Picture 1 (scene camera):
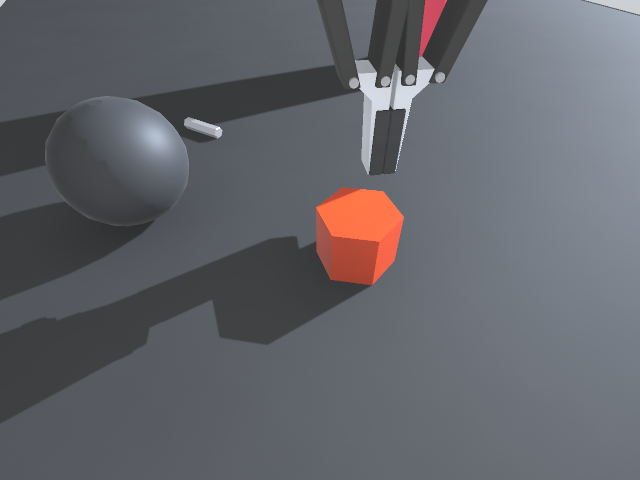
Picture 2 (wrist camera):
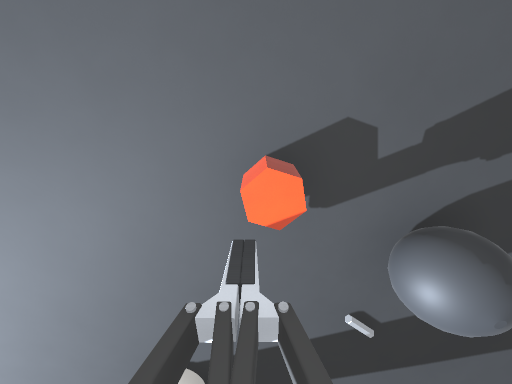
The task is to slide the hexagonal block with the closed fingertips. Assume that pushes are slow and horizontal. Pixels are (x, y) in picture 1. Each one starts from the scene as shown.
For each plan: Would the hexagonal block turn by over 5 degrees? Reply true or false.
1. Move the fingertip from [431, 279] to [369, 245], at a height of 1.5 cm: false
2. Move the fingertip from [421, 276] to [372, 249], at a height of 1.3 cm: false
